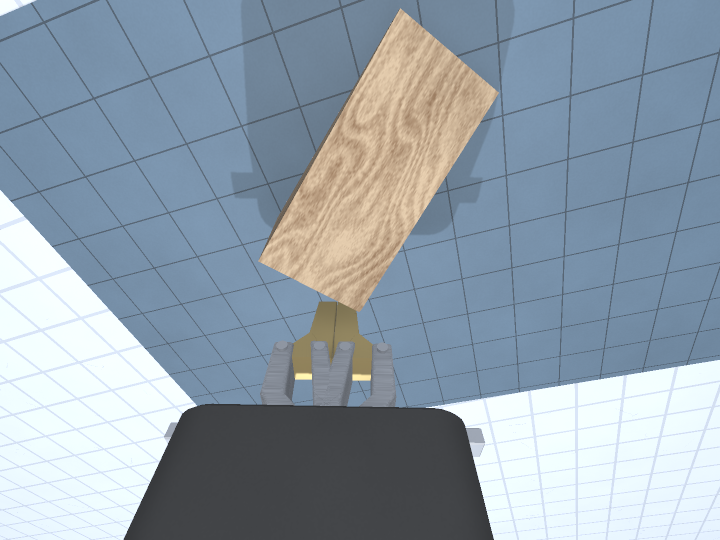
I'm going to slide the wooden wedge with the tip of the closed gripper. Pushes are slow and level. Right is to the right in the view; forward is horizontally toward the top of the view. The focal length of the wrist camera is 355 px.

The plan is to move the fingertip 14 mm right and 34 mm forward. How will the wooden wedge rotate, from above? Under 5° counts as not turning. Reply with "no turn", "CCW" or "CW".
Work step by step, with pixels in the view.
The push goes from (337, 312) to (367, 252).
In the view, it goes mostly up.
The center of mass is at (358, 197). Projected to the push's height, it's at (357, 206).
The push's line passes right of the center of mass.
Pushing up, right of the center of mass, turns it counterclockwise.
Answer: CCW

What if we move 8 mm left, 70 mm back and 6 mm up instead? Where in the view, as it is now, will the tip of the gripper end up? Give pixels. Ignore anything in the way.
(327, 409)

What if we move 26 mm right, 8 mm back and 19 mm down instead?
(388, 300)

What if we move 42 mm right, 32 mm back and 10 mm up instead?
(419, 371)

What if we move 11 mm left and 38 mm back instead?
(320, 364)

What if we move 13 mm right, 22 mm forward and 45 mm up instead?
(365, 352)

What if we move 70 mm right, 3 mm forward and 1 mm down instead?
(481, 307)
